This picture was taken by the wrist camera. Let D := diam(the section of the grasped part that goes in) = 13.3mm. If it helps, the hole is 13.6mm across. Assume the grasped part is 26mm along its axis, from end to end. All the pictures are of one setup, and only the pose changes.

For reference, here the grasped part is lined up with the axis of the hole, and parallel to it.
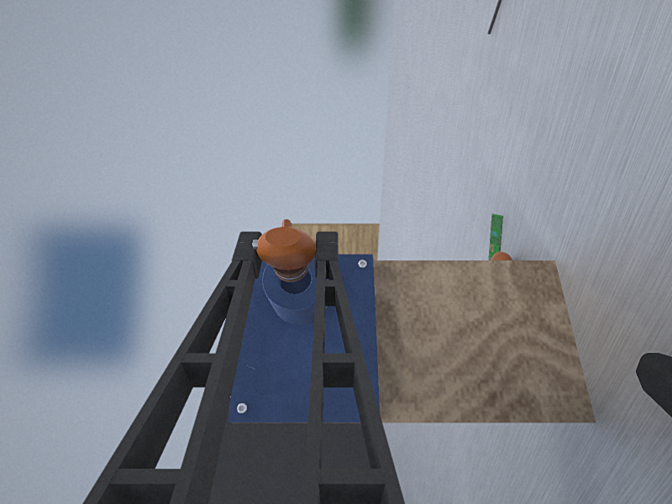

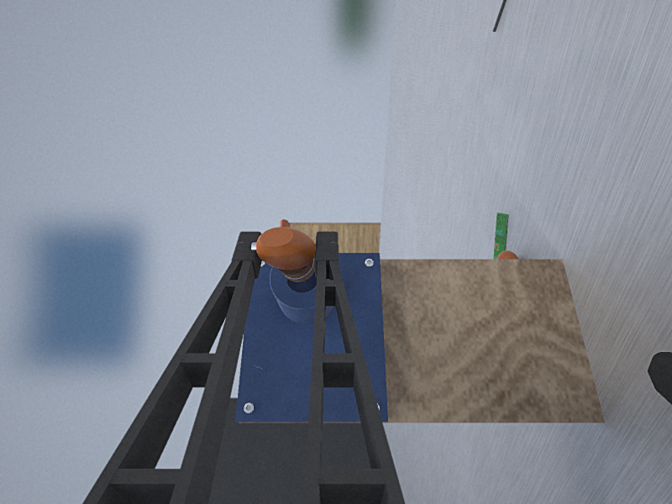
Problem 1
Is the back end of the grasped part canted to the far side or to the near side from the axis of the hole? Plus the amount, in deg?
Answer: 3 degrees to the far side
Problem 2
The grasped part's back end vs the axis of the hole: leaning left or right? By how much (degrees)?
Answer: 11 degrees left
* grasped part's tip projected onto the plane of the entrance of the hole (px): (302, 277)
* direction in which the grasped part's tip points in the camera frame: [0.20, 0.39, 0.90]

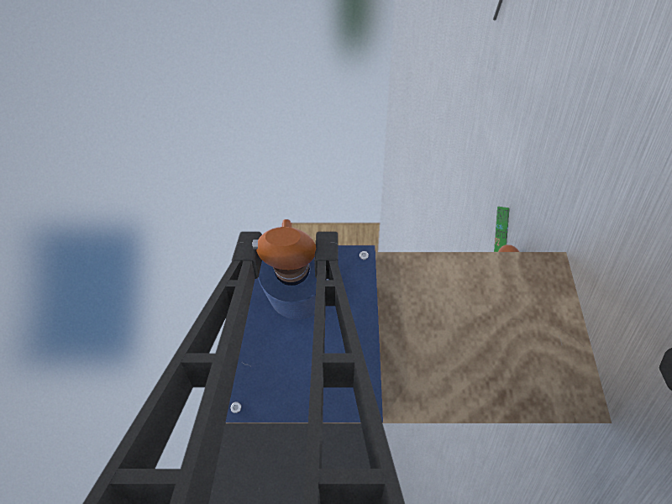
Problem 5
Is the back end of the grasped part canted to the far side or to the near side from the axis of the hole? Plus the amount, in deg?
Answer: 0 degrees
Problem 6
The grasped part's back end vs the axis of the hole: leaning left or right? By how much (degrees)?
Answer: 0 degrees
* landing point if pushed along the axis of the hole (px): (292, 268)
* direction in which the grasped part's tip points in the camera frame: [0.00, 0.40, 0.92]

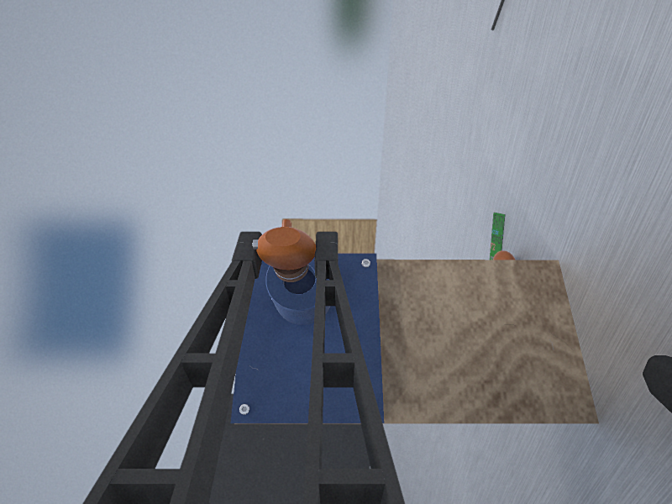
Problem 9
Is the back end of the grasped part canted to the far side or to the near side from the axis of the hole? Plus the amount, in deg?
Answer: 1 degree to the far side
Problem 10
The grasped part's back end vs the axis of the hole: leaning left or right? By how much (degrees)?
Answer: 0 degrees
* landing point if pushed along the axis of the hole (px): (294, 275)
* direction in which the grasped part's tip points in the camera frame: [0.00, 0.40, 0.92]
